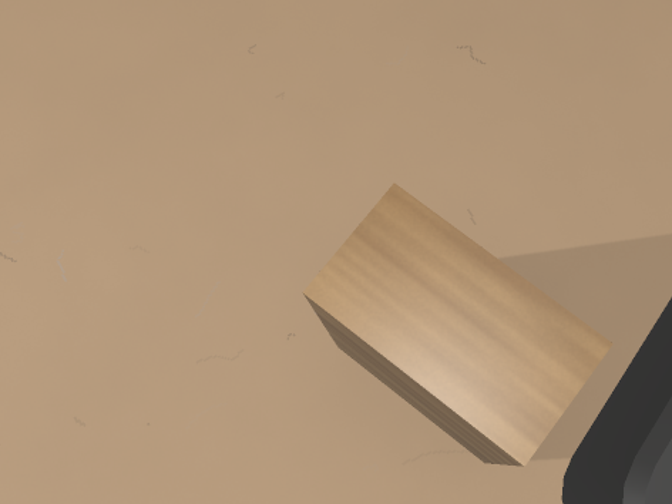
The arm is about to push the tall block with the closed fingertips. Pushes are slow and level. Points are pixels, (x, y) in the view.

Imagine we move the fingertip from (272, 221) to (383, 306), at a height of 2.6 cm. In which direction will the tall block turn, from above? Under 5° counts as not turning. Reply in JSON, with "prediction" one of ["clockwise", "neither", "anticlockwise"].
{"prediction": "neither"}
